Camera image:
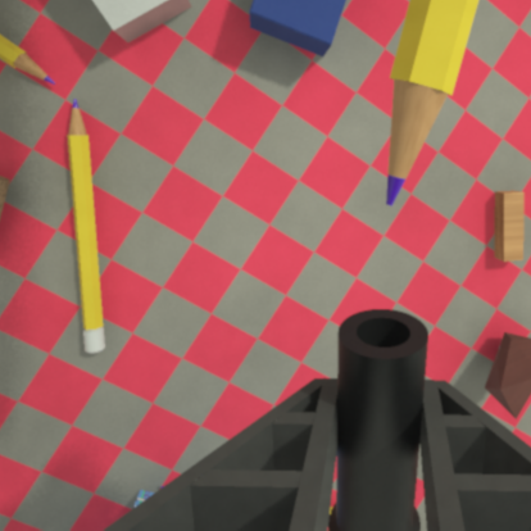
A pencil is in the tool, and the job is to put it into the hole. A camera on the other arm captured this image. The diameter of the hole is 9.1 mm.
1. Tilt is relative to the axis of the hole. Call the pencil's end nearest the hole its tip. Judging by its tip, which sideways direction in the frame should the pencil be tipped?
Right

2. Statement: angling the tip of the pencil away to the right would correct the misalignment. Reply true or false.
true

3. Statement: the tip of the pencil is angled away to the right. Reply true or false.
false

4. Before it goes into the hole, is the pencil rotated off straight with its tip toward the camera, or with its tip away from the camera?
It's rotated with its tip toward the camera.

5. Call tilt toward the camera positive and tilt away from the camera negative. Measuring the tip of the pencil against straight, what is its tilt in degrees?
+10°

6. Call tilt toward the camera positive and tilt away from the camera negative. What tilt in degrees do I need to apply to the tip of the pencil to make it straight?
-10°

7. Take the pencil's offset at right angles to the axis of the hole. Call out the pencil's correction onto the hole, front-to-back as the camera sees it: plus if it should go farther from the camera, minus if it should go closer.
+18.1 mm
